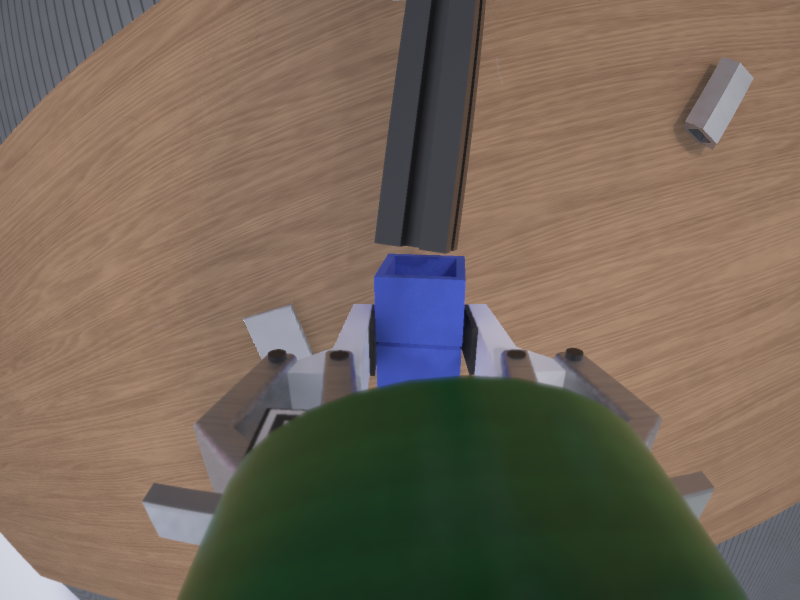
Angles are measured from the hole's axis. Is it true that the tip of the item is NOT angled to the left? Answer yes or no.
no
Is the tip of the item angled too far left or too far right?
Too far left
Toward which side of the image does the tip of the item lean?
Left
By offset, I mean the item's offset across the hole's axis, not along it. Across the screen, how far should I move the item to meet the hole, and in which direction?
1.6 mm to the right
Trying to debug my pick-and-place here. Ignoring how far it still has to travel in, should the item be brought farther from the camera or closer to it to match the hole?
Farther
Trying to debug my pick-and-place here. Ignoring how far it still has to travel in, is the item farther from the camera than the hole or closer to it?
Closer
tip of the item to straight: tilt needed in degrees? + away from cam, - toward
+9°
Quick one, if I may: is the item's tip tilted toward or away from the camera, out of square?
Toward
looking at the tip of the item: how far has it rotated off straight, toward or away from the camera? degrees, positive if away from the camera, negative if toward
-9°
